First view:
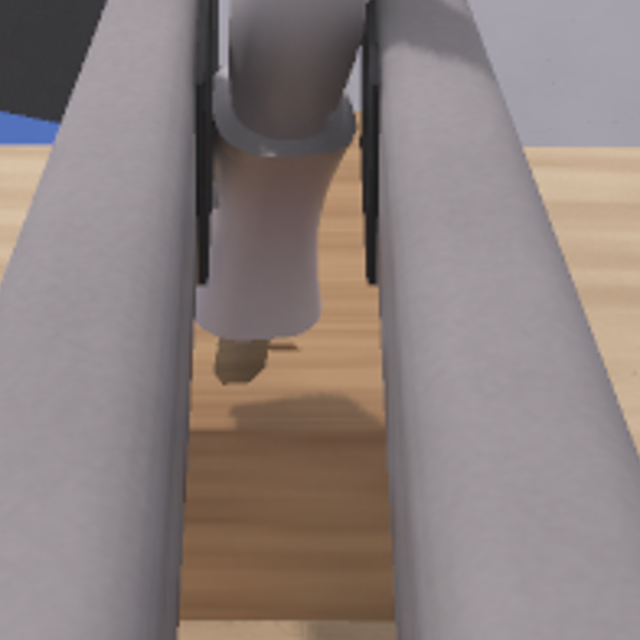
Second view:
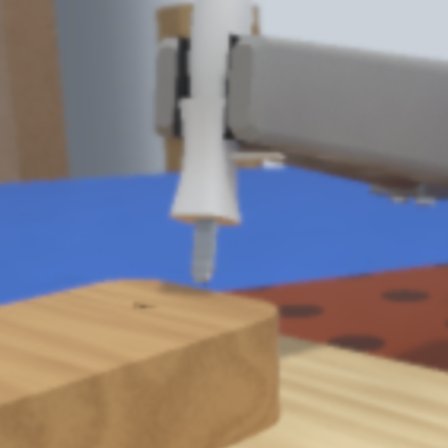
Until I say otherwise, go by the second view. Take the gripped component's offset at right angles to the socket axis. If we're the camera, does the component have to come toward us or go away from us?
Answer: toward us
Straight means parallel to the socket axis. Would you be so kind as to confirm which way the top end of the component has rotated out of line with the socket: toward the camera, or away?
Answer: Away
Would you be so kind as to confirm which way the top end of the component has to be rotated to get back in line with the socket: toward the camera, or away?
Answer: Toward
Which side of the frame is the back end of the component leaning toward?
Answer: Right
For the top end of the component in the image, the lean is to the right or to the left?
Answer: right
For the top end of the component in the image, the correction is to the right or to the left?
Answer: left
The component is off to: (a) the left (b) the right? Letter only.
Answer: b
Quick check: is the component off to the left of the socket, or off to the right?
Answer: It's off to the right.
